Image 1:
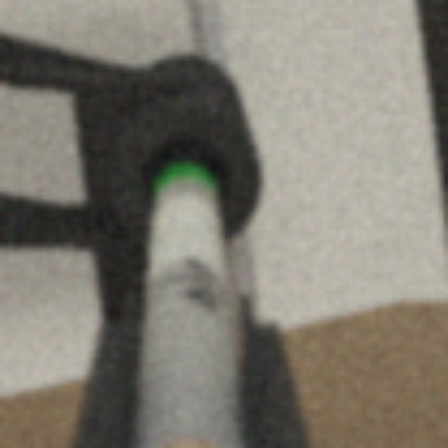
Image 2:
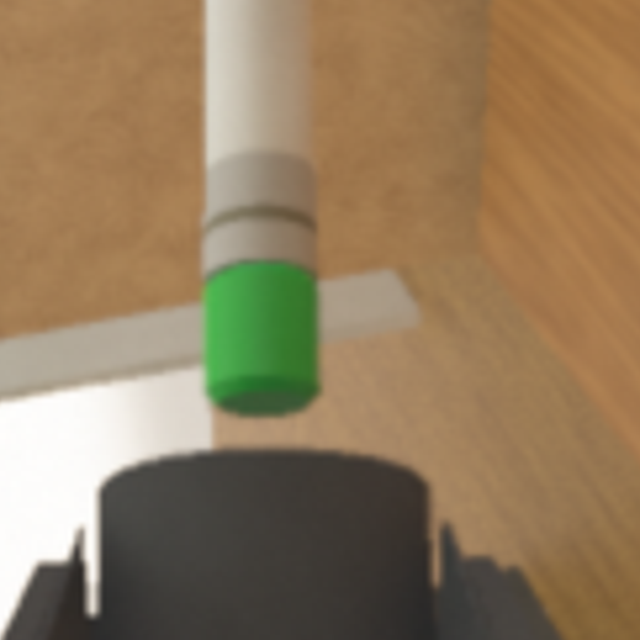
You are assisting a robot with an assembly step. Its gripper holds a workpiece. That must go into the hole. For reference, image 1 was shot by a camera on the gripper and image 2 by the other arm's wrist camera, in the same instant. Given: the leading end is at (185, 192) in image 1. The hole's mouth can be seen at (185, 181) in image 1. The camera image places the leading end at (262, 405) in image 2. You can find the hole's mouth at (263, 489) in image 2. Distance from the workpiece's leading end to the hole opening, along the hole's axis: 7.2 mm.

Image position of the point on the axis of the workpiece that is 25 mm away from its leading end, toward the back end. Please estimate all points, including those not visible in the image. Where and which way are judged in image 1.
(186, 234)
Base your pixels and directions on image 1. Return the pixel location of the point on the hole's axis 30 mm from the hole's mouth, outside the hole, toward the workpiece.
(186, 230)
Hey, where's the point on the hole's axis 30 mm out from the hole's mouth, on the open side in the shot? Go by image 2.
(260, 160)
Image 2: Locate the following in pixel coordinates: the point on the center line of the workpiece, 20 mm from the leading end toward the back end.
(260, 188)
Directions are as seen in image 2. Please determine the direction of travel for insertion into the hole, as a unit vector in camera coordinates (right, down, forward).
[0.00, 0.96, -0.28]
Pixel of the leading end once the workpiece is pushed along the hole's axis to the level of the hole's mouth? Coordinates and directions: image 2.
(263, 489)
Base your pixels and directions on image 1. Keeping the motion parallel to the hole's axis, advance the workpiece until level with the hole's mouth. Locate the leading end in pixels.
(185, 181)
